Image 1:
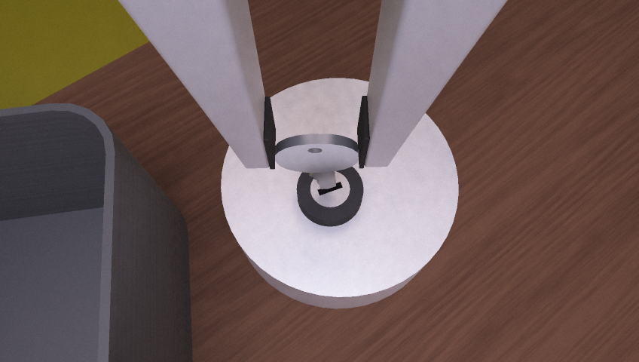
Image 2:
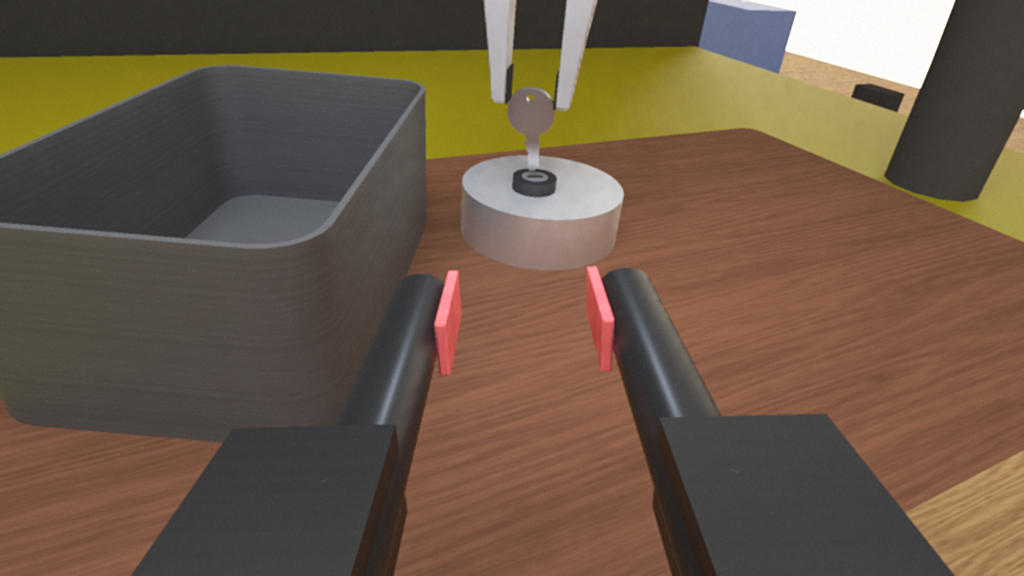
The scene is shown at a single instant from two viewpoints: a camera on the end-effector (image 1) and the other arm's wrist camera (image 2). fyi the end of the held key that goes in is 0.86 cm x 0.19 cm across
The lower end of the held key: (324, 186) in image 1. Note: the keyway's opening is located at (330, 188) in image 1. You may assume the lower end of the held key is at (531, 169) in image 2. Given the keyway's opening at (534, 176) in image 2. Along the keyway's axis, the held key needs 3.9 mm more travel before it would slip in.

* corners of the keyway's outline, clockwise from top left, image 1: (317, 189), (340, 181), (342, 187), (319, 195)
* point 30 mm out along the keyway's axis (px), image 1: (332, 152)
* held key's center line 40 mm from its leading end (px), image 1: (315, 146)
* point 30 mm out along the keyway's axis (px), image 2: (540, 123)
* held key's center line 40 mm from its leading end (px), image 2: (531, 98)
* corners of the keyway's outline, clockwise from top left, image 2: (526, 175), (542, 175), (543, 177), (527, 177)
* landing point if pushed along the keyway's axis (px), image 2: (530, 176)
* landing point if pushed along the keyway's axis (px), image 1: (324, 190)
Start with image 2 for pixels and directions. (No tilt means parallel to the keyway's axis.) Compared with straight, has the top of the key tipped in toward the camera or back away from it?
It has tipped 5.4 degrees in toward the camera.
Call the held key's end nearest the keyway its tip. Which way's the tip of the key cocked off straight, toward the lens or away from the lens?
Away
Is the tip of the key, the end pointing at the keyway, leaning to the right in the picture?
Yes
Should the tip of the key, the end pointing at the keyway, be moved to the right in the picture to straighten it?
No
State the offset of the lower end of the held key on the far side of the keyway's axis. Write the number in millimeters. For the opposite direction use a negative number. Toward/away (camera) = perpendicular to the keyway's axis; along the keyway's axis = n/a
-0.4
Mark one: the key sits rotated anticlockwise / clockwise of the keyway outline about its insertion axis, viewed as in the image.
clockwise
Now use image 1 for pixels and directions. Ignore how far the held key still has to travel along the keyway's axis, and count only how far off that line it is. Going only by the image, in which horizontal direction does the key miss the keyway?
Leftward
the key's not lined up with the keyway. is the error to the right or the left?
to the left
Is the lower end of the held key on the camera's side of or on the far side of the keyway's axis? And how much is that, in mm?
camera's side, 0.8 mm
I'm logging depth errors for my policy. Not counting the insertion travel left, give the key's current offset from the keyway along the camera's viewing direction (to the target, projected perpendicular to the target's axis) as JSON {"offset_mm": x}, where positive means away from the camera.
{"offset_mm": -0.8}
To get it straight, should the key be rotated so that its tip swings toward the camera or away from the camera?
Toward the camera
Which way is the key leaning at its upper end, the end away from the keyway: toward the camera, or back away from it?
Toward the camera
